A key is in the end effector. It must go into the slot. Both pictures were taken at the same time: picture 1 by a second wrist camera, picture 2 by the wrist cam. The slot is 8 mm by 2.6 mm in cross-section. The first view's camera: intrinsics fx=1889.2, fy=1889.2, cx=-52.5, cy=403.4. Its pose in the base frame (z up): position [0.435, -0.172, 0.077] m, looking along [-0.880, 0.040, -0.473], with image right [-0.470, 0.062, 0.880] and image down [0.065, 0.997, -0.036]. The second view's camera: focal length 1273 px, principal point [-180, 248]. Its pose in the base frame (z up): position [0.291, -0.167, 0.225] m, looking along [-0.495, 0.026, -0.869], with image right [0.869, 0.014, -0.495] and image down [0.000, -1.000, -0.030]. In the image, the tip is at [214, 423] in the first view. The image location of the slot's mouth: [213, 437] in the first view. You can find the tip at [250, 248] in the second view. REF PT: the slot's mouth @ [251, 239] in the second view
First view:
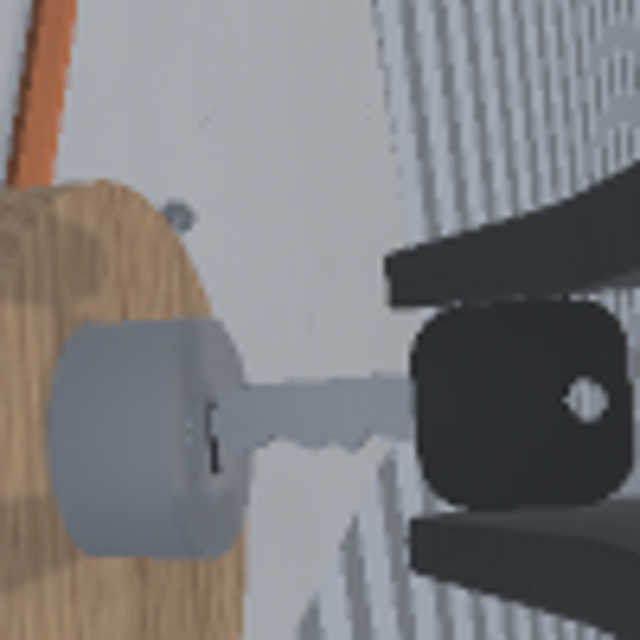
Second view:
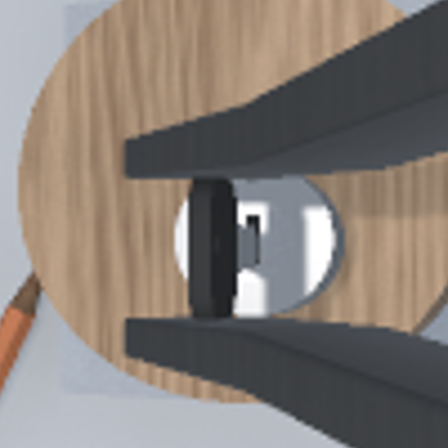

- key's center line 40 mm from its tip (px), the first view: [612, 398]
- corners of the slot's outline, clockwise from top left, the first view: [206, 400], [215, 398], [219, 473], [210, 476]
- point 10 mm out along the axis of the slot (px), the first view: [306, 434]
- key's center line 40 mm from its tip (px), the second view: [201, 248]
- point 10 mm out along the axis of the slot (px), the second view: [238, 237]
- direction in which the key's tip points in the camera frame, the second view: [0.47, 0.00, 0.88]
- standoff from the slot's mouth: 0 mm
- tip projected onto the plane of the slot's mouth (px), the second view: [251, 248]
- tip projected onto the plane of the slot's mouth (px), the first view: [212, 423]
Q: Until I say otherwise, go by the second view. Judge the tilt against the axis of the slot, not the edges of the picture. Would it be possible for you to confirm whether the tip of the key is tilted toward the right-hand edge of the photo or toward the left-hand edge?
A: It is tilted toward the left-hand edge.
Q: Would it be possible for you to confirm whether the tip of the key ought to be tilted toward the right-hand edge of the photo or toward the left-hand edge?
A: It ought to be tilted toward the right-hand edge.
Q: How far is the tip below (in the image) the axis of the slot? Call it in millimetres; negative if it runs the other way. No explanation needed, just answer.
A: +1
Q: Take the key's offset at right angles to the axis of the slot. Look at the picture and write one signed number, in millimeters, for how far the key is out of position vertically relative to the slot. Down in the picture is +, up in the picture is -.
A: +1 mm
